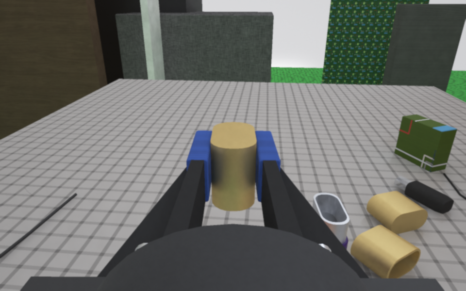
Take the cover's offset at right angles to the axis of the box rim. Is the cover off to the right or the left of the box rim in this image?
The left
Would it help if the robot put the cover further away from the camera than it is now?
Yes
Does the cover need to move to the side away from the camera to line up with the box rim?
Yes
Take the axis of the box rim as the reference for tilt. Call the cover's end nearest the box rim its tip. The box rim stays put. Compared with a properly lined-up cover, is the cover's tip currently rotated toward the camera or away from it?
The tip is rotated 2.3° toward the camera.
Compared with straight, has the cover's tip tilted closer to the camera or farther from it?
Closer to the camera.
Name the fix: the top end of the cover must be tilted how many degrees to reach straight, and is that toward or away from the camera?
2.3 degrees toward the camera
